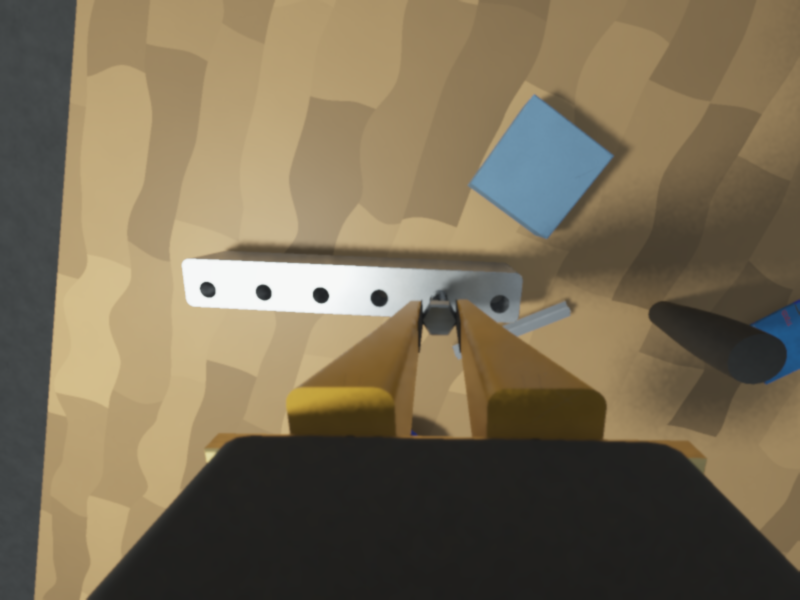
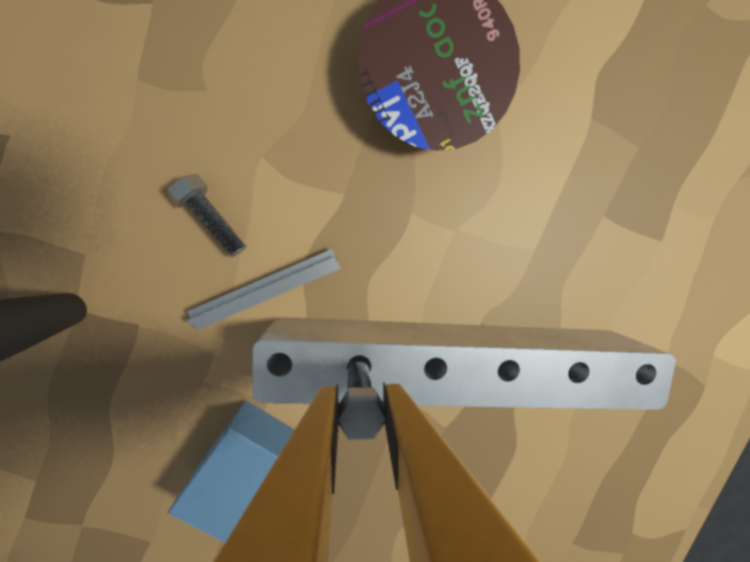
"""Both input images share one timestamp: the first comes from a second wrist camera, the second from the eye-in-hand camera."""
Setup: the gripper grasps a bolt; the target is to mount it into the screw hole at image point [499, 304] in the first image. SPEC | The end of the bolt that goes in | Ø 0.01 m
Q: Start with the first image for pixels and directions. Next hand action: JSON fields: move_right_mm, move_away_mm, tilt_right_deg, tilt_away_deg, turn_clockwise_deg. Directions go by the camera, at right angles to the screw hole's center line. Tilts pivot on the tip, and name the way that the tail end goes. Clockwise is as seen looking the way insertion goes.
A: {"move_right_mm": 31.7, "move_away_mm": 15.0, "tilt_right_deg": 1, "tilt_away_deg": -1, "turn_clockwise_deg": 0}

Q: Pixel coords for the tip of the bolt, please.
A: [439, 297]

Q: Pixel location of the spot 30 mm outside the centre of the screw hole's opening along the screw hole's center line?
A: [509, 319]

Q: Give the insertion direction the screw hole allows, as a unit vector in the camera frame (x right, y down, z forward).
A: [0.08, -0.26, 0.96]

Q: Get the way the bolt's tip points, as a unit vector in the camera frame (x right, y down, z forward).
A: [0.08, -0.28, 0.96]

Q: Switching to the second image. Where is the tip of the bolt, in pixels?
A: [358, 371]

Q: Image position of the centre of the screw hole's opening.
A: [279, 364]

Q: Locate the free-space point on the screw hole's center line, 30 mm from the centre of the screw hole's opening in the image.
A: [262, 397]

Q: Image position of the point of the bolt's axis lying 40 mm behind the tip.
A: [361, 417]

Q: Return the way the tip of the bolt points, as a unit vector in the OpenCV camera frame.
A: [-0.10, -0.13, 0.99]

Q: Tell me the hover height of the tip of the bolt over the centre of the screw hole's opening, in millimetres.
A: 0.3 mm

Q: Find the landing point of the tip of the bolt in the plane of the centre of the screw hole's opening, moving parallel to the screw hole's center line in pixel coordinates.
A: [358, 371]

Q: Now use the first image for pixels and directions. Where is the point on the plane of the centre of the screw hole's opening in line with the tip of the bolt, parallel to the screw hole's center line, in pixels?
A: [439, 297]
